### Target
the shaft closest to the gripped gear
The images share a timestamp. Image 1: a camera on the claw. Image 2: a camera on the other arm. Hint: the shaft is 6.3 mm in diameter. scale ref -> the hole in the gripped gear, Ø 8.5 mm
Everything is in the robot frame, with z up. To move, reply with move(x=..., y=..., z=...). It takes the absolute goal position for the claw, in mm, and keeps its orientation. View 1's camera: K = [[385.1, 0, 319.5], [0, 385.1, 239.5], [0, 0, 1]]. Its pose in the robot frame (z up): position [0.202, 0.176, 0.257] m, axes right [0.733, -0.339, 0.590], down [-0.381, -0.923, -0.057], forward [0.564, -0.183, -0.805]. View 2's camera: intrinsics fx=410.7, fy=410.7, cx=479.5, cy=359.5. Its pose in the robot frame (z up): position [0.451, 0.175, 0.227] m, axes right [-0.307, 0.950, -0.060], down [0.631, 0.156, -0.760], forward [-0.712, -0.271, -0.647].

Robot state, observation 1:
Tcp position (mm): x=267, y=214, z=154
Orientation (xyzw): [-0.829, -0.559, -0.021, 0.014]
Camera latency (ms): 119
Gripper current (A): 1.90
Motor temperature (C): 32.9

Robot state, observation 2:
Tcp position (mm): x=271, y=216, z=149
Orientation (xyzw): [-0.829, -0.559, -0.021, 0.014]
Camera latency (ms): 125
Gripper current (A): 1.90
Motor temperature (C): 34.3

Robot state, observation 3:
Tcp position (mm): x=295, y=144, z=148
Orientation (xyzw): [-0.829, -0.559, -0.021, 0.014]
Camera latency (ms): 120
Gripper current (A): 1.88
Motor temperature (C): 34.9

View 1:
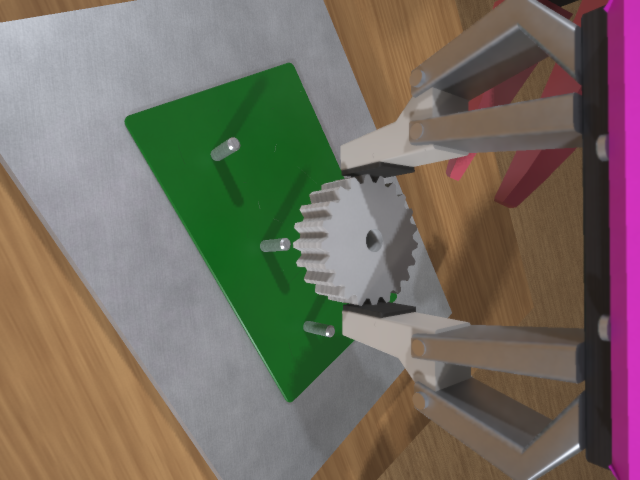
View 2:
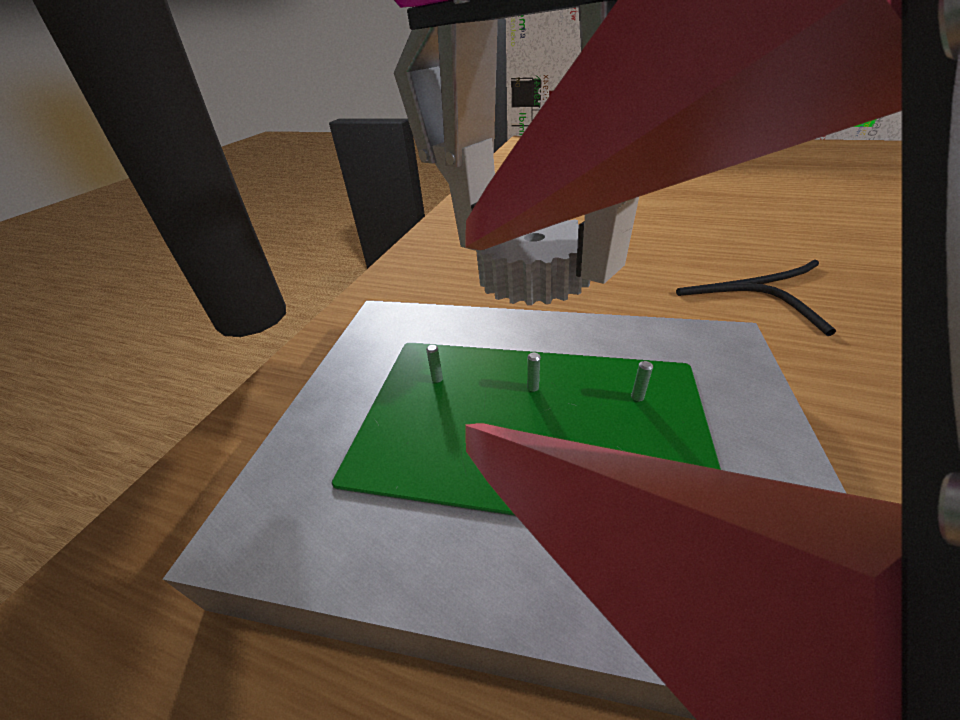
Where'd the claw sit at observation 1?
x=267, y=214, z=154

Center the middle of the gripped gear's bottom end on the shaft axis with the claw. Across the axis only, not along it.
move(x=295, y=145, z=148)

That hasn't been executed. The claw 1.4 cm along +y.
move(x=295, y=158, z=148)
